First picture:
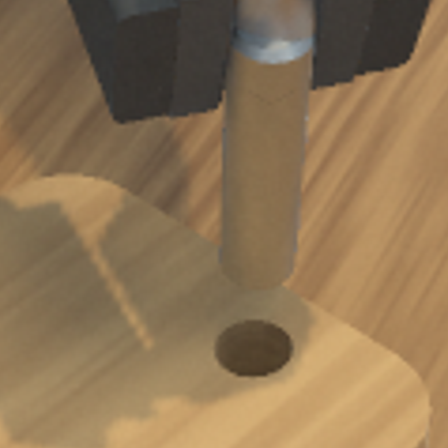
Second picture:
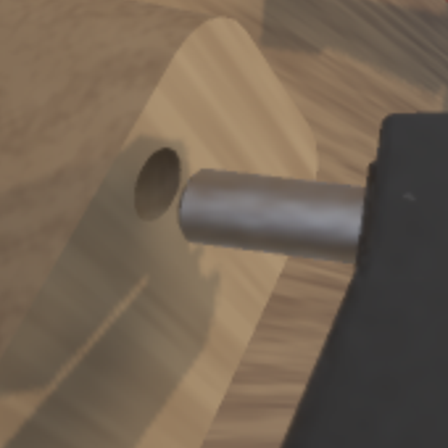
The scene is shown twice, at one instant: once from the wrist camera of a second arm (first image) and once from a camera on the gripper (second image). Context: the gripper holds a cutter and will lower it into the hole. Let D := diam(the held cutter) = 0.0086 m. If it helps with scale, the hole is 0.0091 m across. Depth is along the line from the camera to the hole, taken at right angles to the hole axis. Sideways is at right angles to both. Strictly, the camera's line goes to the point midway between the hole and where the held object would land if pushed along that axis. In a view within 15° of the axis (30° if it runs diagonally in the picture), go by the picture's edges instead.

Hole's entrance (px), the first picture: x=253, y=348
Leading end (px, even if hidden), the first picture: x=256, y=264
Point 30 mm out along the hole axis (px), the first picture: x=244, y=142
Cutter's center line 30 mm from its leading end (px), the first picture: x=268, y=67
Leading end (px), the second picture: x=192, y=204
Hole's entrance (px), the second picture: x=158, y=184
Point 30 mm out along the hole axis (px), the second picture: x=375, y=237
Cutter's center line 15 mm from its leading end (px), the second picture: x=312, y=219
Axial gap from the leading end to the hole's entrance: 0.8 cm
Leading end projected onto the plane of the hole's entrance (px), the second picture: x=133, y=189
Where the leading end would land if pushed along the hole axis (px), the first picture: x=258, y=318
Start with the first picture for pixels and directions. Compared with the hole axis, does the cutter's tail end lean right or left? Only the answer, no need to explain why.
Right
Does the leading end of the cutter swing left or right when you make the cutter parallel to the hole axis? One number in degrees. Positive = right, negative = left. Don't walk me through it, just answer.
+4
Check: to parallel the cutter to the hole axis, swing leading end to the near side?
Yes
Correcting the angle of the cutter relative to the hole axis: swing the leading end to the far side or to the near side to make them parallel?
Near side
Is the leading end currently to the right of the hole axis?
Yes
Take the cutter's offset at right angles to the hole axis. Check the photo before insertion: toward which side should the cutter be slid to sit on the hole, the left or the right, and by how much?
The left, 1 mm
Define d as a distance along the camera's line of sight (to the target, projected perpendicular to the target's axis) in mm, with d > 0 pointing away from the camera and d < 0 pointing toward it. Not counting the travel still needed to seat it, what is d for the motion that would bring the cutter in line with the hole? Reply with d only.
-5
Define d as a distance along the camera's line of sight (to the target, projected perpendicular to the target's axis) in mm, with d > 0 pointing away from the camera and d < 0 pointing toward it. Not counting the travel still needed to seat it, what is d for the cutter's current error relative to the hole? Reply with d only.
5
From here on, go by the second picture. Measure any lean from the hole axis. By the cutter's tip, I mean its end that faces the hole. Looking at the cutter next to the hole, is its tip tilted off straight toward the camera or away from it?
Its tip is tilted off toward the camera.
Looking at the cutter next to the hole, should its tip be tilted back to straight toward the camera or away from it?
Its tip should be tilted back away from the camera.
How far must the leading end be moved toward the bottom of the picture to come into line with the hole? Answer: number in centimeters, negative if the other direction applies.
-0.1
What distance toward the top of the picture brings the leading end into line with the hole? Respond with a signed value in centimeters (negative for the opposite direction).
+0.1
